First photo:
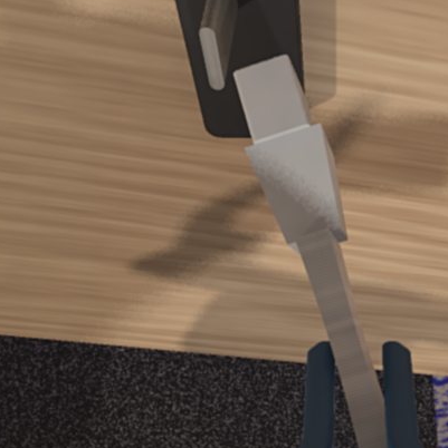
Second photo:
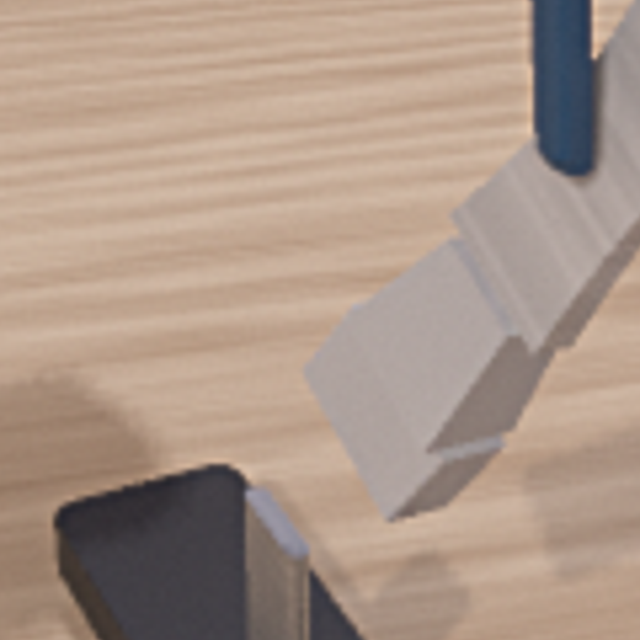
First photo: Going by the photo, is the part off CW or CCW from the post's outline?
It's off 10° CCW.

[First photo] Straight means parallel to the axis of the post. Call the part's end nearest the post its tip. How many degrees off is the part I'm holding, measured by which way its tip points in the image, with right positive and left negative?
-23°

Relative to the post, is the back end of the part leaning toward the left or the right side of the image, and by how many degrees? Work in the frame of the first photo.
Toward the right side, 23 degrees

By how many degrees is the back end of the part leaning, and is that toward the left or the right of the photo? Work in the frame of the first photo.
23°, toward the right.

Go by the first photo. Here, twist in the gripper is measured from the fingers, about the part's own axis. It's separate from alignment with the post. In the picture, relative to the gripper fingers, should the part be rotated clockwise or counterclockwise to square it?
It should be rotated clockwise.

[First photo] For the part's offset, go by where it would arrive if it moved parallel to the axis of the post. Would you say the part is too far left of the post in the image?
No

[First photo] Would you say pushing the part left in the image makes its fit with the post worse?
No

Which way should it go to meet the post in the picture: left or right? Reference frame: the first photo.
Left

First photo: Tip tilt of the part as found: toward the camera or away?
As found, the tip is tilted 22° toward the camera.

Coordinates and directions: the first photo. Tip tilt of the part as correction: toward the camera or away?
As correction, the tip should be tilted 22° away from the camera.
